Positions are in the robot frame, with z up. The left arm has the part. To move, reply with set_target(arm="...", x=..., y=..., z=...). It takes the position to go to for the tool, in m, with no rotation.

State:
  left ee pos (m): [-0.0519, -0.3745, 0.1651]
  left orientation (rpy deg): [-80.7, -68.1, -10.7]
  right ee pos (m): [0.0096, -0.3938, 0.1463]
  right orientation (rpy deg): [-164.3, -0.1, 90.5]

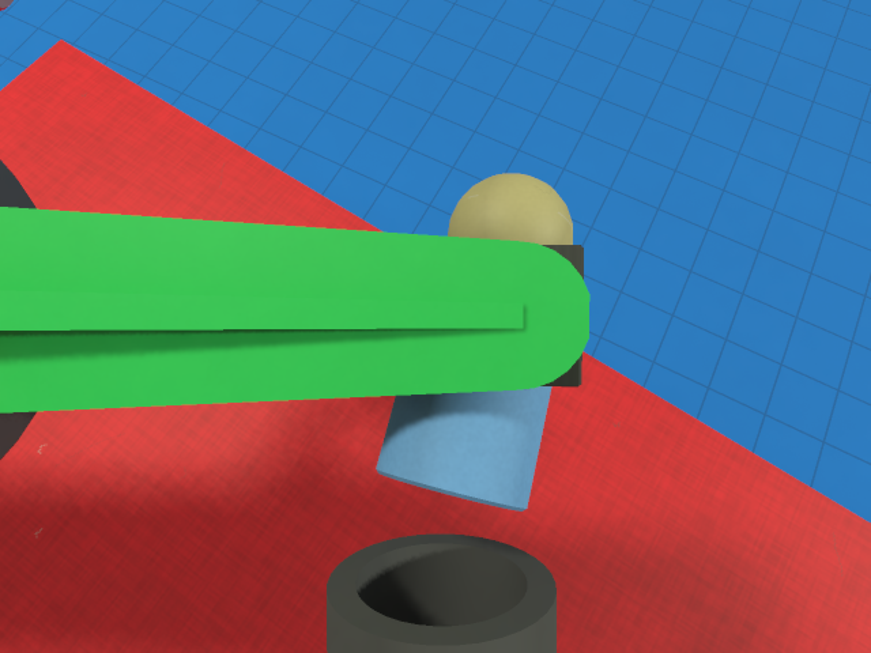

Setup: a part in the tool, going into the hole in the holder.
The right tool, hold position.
set_target(arm="right", x=0.0096, y=-0.3938, z=0.1463)
